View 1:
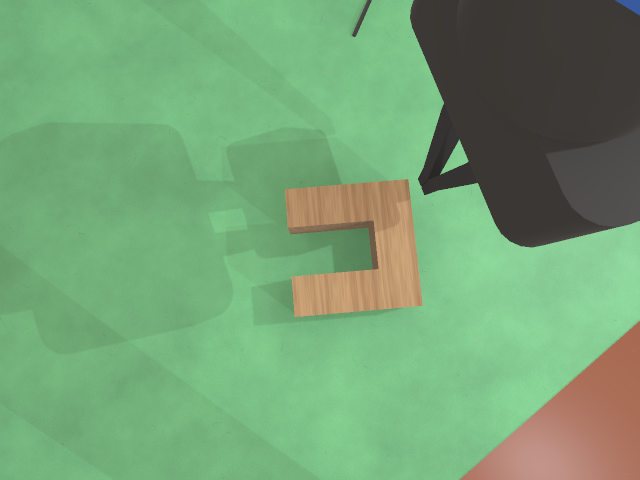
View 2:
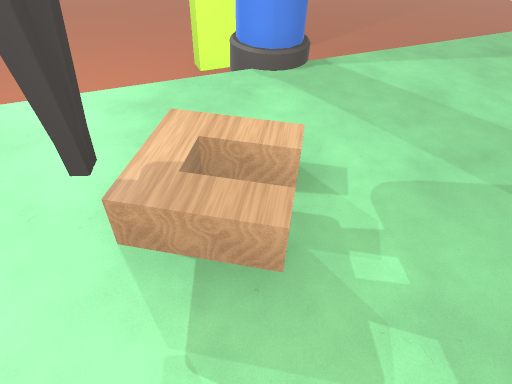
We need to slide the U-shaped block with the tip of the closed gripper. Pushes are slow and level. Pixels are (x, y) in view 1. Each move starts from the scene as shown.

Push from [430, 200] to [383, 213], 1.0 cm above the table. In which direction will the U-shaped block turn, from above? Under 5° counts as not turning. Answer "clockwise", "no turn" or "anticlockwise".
anticlockwise

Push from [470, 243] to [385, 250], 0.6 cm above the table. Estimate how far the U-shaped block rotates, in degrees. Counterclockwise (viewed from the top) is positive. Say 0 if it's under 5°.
0

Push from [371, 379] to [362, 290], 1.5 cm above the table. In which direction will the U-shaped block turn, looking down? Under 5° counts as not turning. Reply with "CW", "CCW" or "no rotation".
no rotation

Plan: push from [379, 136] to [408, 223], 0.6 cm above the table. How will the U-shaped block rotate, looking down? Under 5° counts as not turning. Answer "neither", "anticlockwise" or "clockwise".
clockwise

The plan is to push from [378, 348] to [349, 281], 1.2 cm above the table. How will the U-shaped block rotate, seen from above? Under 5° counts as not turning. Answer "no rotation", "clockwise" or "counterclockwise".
clockwise

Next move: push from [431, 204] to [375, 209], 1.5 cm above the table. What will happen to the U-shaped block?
It slides, and turns counterclockwise by about 20° (seen from above).

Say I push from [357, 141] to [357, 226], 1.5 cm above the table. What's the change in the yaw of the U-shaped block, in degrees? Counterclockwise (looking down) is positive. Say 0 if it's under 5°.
0

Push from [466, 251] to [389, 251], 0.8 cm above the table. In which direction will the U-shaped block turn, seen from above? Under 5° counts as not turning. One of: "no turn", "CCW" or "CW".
no turn
